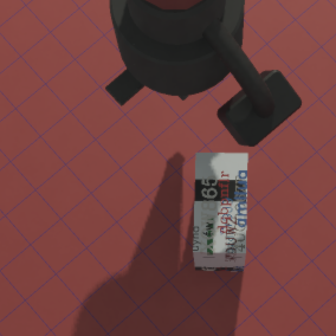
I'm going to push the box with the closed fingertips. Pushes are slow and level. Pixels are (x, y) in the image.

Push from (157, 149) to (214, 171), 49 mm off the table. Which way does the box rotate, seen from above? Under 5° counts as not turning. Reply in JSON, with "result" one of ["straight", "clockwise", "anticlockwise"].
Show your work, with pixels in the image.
In the image, it goes mostly right.
The center of mass is at (220, 214).
The push's line passes above the center of mass.
Pushing right, above the center of mass, turns it clockwise.
Answer: {"result": "clockwise"}
